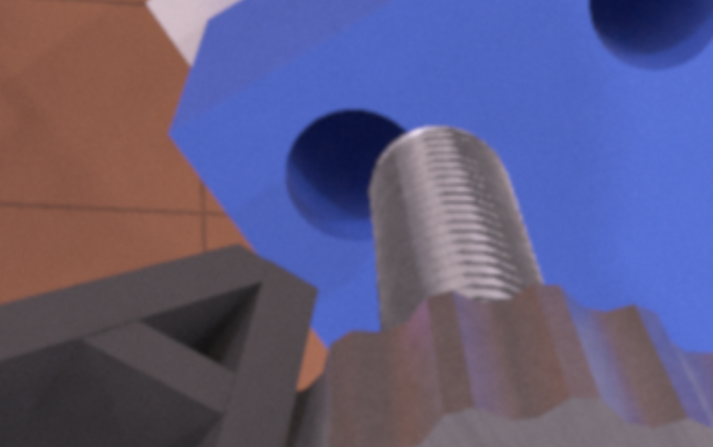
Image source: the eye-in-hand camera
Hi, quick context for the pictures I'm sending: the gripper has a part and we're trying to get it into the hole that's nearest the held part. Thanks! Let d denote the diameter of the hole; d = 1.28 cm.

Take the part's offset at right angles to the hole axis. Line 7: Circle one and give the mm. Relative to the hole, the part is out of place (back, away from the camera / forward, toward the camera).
Forward, toward the camera, 2.1 mm

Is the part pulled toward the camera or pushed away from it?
pulled

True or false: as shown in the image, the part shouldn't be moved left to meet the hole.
False
